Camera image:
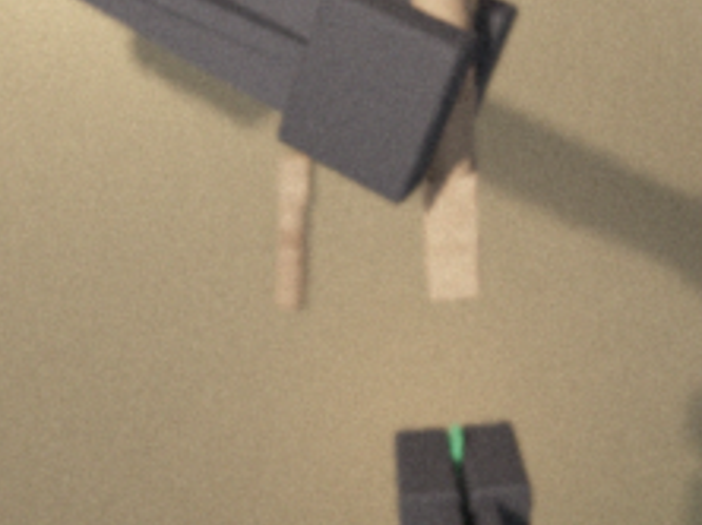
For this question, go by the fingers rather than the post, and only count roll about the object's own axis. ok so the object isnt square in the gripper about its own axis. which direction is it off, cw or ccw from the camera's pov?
ccw
